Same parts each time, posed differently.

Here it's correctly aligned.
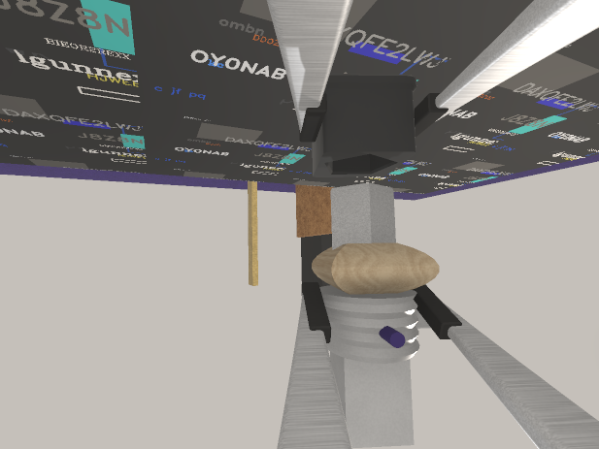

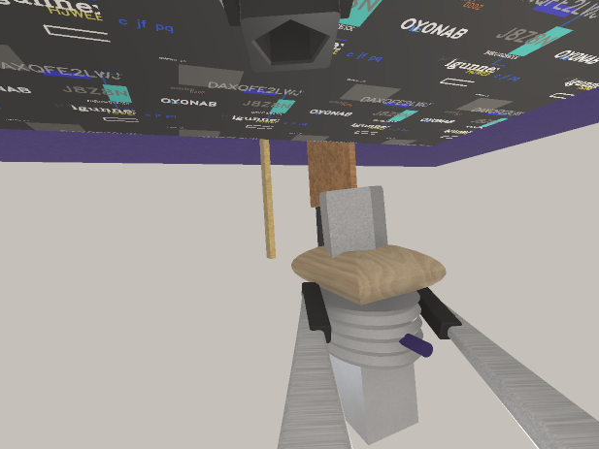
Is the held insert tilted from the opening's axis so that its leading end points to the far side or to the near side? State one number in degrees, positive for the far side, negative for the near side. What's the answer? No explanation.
-6
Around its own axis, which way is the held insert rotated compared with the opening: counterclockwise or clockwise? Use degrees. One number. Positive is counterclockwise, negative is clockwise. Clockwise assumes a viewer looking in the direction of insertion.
-22
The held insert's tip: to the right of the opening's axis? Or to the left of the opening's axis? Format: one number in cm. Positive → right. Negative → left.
2.04
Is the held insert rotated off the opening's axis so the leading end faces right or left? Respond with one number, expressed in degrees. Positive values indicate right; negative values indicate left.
-2
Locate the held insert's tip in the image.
(349, 189)
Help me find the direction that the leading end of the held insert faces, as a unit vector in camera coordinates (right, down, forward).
[-0.11, -0.99, -0.09]
